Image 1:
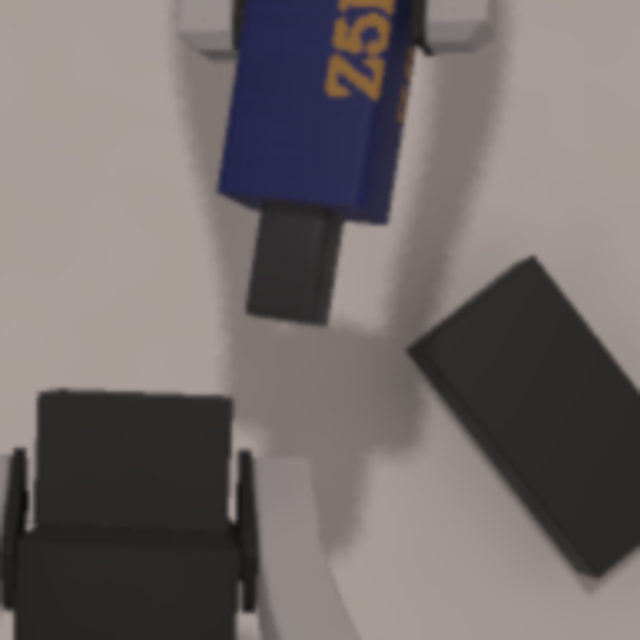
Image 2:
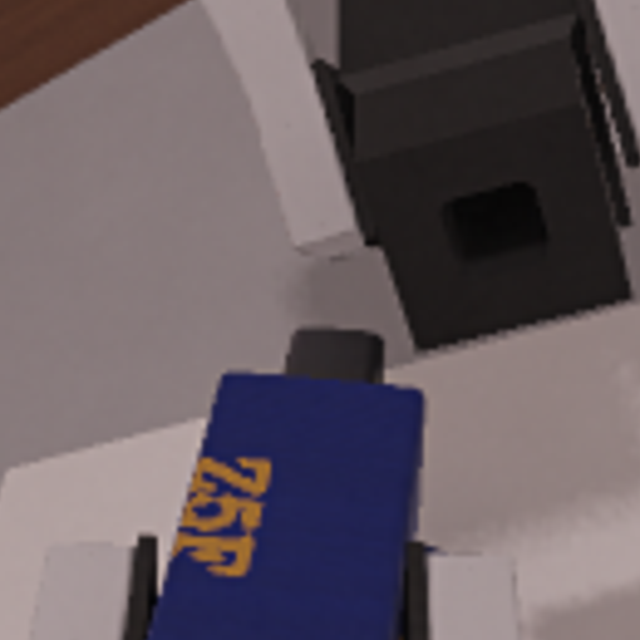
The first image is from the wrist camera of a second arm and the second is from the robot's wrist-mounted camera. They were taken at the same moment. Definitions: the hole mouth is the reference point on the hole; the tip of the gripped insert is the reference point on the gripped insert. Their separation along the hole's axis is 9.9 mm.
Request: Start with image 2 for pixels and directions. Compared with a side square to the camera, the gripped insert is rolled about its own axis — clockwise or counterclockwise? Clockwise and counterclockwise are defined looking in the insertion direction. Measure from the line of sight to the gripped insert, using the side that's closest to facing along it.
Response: Counterclockwise

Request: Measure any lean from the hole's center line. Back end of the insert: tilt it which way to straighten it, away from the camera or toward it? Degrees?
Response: Toward the camera, 2°

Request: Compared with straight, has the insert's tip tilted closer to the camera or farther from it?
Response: Closer to the camera.

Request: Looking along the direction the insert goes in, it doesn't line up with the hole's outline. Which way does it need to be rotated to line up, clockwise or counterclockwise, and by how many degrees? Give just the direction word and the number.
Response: counterclockwise 18

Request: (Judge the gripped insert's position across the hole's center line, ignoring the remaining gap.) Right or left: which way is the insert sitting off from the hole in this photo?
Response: left

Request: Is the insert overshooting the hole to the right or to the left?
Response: left

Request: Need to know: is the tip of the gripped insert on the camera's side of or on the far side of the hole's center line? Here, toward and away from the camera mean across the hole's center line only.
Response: Far side

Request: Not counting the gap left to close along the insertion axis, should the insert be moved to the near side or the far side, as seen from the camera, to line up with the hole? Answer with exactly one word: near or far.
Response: near
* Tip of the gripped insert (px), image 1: [286, 321]
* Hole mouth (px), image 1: [141, 394]
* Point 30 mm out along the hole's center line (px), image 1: [151, 150]
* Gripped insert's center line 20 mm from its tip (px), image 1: [311, 163]
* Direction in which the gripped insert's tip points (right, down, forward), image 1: [-0.15, 0.99, 0.02]
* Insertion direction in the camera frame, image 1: [-0.04, 1.00, 0.02]
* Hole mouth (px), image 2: [496, 232]
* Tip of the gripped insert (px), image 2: [338, 366]
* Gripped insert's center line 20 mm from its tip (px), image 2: [312, 490]
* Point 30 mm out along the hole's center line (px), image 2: [515, 398]
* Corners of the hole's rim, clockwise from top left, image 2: [436, 203], [532, 178], [555, 261], [461, 285]
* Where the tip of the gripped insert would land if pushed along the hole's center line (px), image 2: [338, 314]
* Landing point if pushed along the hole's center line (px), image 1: [282, 399]

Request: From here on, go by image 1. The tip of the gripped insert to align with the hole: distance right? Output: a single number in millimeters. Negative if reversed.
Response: -17.7

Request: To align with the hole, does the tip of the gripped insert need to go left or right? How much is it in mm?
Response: 17.7 mm left
